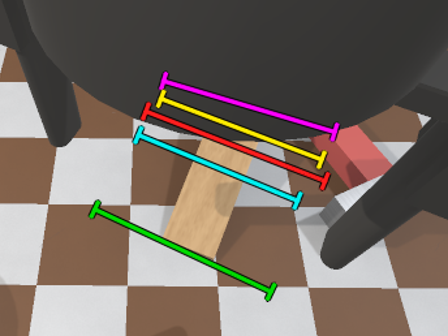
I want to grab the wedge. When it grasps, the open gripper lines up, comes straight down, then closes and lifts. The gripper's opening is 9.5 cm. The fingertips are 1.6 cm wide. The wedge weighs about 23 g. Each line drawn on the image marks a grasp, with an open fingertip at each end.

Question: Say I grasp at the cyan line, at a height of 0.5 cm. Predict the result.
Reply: It's held firmly, and lifts cleanly.
